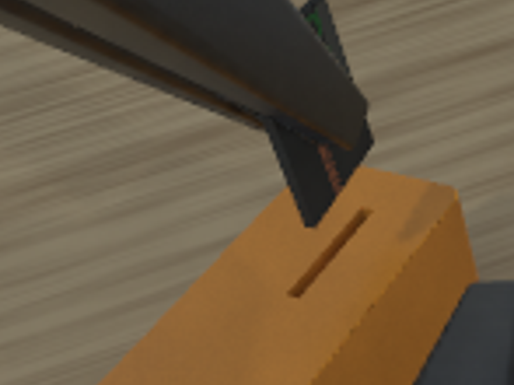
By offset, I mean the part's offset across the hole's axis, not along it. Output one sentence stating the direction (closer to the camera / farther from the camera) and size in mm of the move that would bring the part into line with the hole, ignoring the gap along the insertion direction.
Move it 1.6 mm closer to the camera.
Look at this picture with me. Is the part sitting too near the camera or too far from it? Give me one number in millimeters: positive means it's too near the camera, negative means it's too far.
-1.6 mm
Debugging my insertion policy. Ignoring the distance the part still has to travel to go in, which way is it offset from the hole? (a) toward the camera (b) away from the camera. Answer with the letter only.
b
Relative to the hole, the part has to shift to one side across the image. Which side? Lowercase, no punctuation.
left
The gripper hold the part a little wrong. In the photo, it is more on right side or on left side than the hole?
Right side
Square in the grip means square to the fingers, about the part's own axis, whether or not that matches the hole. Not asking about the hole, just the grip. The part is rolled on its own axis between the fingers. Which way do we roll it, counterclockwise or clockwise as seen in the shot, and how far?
Clockwise, 8°
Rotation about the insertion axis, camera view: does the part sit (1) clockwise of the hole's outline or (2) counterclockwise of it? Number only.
2
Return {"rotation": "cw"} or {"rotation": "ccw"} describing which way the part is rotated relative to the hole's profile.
{"rotation": "ccw"}
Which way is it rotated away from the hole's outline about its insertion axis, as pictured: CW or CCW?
CCW
